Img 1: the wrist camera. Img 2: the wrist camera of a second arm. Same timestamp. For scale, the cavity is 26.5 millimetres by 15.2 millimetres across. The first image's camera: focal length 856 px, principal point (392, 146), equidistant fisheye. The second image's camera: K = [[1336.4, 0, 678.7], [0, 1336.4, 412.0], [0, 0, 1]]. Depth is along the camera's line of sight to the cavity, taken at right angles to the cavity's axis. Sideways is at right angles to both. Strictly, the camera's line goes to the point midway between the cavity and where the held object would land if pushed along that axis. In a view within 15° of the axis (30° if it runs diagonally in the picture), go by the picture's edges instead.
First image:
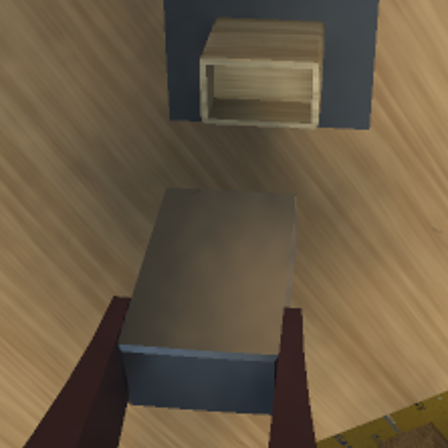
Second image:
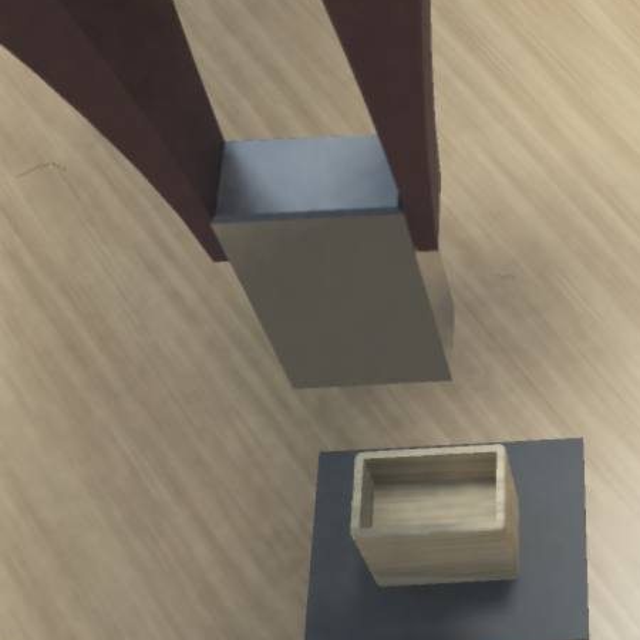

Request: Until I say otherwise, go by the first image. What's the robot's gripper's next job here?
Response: It's lined up and straight, so guide it straight in.

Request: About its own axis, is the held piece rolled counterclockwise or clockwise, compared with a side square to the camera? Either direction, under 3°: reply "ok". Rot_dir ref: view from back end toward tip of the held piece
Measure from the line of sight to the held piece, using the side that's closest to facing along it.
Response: Counterclockwise
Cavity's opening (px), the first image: (259, 94)
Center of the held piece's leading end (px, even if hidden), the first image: (232, 217)
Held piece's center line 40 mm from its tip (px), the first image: (203, 364)
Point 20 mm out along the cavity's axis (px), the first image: (250, 135)
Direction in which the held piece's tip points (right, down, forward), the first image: [-0.03, -0.52, 0.85]
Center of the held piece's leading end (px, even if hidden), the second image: (376, 350)
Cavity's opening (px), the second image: (428, 489)
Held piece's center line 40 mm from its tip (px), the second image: (317, 194)
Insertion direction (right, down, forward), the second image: [0.00, 0.49, 0.87]
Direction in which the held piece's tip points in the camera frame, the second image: [0.00, 0.49, 0.87]
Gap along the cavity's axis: 51.4 mm
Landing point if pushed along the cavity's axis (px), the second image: (428, 489)
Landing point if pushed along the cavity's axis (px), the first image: (259, 94)
